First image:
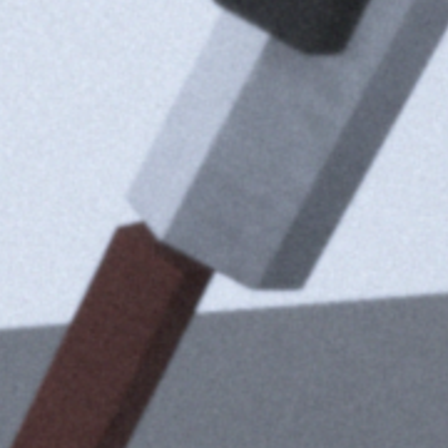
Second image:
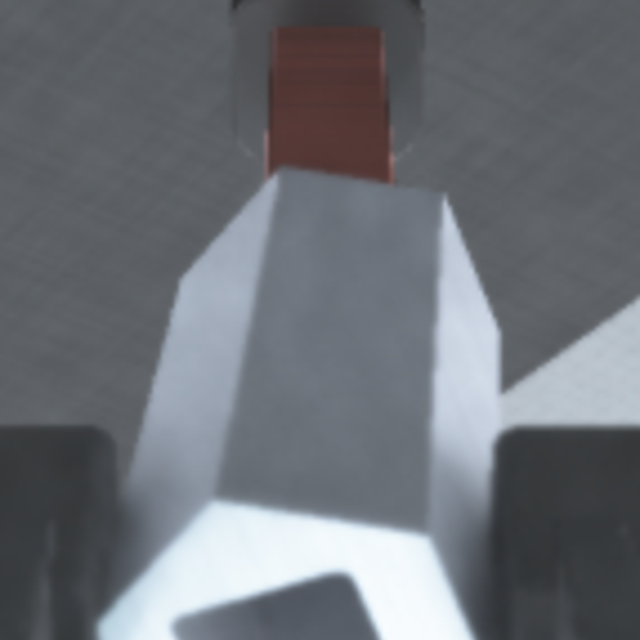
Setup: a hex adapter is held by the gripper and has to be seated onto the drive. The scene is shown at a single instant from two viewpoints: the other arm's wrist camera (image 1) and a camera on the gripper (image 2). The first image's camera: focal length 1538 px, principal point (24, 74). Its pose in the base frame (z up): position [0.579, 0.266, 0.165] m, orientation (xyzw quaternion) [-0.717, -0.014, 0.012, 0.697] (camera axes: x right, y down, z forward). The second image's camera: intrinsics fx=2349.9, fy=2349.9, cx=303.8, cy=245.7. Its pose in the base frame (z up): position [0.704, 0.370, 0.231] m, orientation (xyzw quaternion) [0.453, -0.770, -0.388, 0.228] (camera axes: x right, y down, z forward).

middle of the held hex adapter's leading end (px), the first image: (212, 245)
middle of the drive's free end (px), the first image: (169, 244)
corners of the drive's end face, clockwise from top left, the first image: (113, 226), (153, 217), (222, 262), (185, 274)
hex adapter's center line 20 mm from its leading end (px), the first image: (301, 79)
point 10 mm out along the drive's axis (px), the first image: (208, 164)
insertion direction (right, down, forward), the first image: [-0.40, 0.88, 0.26]
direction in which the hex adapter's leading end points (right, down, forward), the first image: [-0.44, 0.88, 0.20]
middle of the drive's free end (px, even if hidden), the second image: (332, 342)
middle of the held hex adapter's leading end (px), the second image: (340, 302)
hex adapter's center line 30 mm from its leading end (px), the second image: (307, 555)
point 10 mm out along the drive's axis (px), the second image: (334, 416)
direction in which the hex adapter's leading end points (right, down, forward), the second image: [0.07, -0.43, 0.90]
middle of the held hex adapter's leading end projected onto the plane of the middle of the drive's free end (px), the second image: (339, 283)
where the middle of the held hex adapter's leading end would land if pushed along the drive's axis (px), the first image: (200, 267)
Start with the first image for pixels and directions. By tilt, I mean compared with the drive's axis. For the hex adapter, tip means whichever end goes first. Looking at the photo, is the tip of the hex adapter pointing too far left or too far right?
It's pointing too far left.
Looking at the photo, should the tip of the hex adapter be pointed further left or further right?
It should be pointed further right.
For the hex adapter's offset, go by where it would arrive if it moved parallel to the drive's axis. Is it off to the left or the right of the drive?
right
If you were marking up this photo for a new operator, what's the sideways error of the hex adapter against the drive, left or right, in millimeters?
Right, 4 mm
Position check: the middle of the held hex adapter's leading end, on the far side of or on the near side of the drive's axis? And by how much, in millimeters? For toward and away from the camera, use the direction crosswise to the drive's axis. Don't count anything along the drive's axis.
near side, 2 mm
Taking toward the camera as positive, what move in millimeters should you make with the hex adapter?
-2 mm
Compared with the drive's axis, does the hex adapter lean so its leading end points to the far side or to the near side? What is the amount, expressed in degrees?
near side, 4°
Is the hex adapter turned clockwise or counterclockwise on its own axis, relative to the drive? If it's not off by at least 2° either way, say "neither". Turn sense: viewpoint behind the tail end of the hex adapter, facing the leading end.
counterclockwise
